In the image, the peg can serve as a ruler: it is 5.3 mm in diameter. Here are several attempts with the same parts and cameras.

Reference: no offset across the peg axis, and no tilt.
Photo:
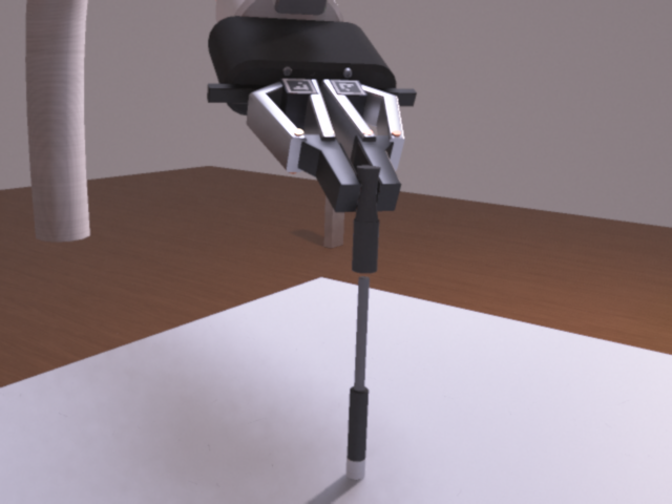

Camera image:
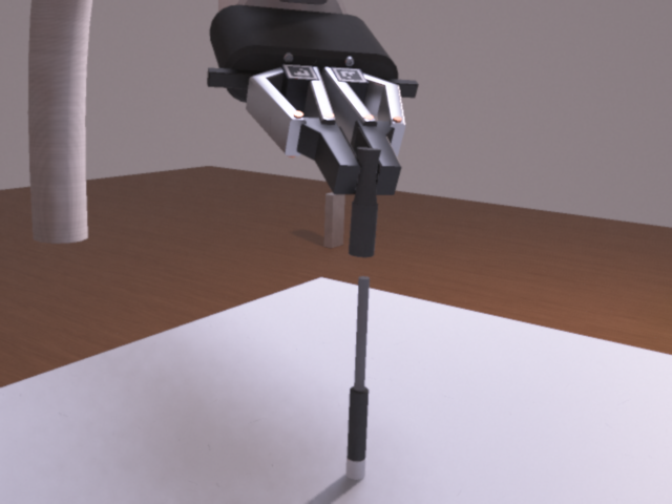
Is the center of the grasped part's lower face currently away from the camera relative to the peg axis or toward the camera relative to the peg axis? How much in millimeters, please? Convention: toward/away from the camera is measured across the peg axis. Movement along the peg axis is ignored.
3.8 mm toward
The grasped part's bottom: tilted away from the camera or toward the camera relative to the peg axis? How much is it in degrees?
1° toward

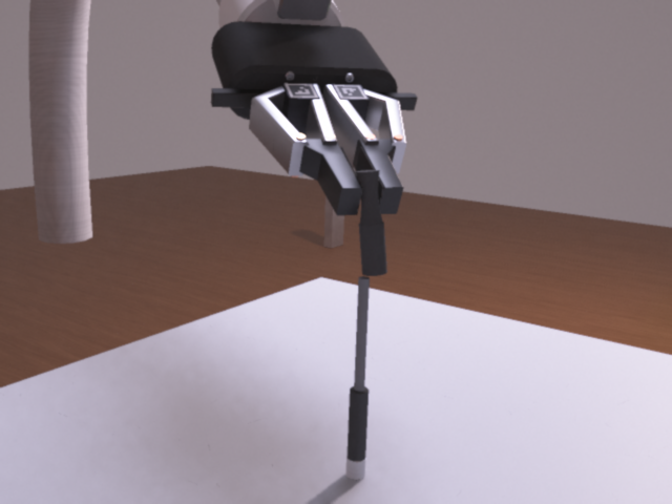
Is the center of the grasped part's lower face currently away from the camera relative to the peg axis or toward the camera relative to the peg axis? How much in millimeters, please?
3.7 mm away
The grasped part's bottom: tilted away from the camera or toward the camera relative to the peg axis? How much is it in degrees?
3° toward

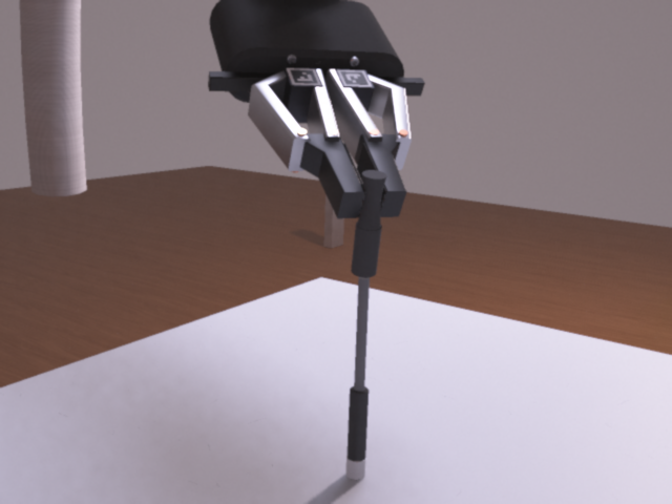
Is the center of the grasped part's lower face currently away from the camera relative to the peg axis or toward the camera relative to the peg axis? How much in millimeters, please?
1.1 mm toward
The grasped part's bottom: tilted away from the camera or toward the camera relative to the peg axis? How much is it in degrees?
12° away

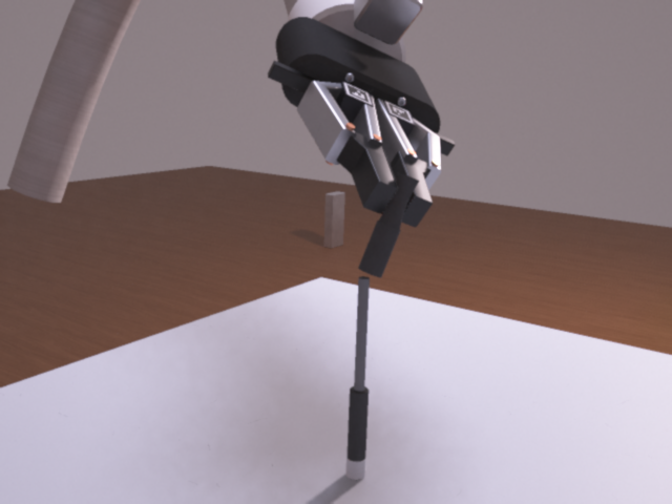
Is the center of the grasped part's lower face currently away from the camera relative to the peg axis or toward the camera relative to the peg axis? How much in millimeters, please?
1.0 mm away
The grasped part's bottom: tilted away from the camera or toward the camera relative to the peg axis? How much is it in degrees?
9° toward

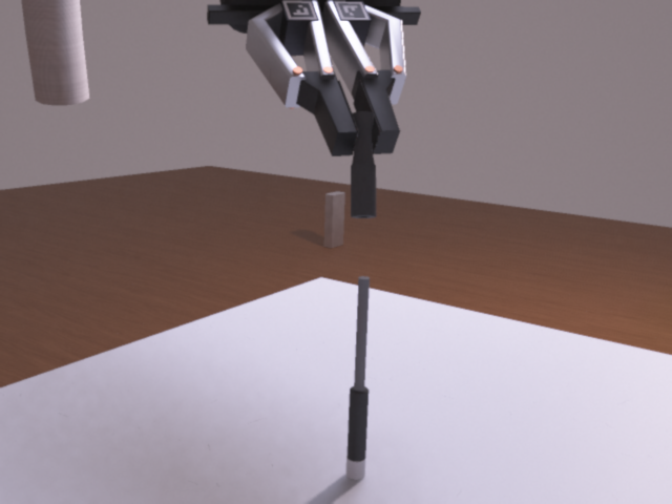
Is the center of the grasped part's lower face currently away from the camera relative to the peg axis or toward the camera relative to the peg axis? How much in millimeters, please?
3.8 mm away
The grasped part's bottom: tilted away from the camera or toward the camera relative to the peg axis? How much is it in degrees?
17° toward

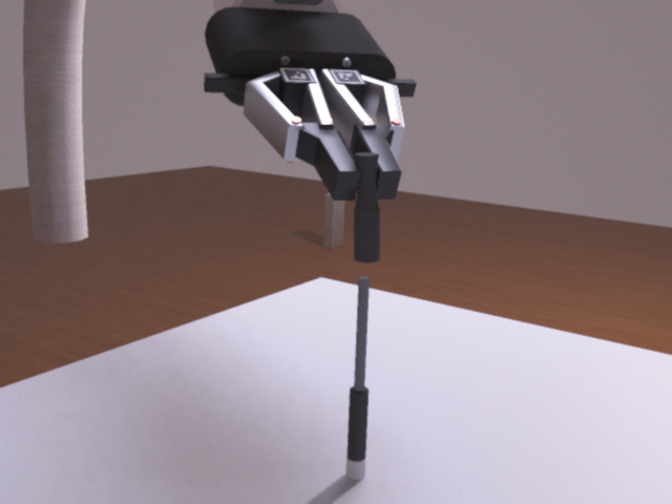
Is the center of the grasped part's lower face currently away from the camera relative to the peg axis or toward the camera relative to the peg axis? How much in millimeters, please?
4.2 mm toward
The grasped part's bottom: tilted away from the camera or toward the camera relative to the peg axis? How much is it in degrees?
1° away

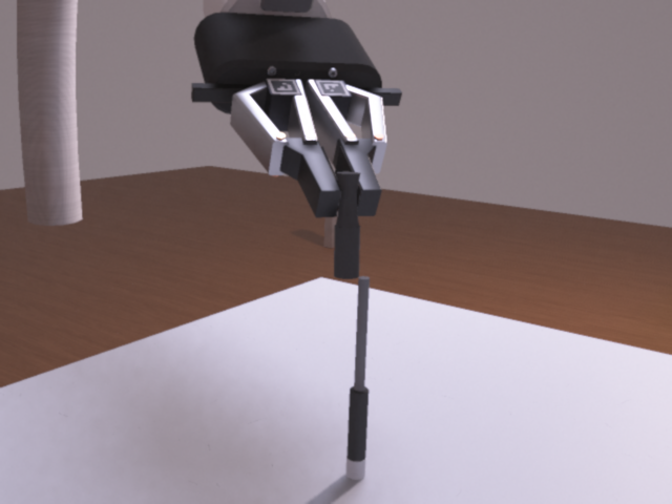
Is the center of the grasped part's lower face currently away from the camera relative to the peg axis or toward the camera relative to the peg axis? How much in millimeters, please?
0.7 mm toward
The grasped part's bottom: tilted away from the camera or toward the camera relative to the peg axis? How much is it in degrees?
3° toward
